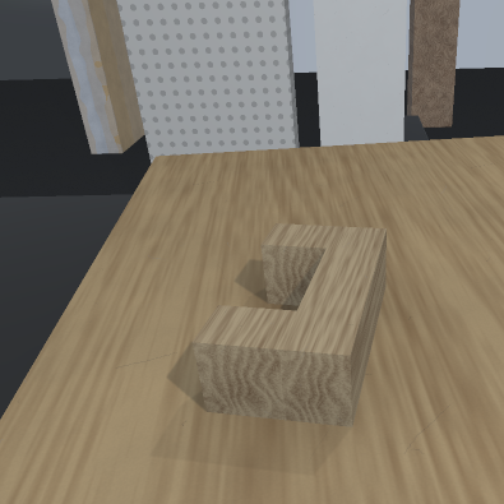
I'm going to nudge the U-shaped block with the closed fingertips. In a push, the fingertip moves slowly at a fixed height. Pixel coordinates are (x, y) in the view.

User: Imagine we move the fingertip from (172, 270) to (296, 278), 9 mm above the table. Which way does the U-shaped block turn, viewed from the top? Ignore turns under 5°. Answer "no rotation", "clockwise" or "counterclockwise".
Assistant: clockwise
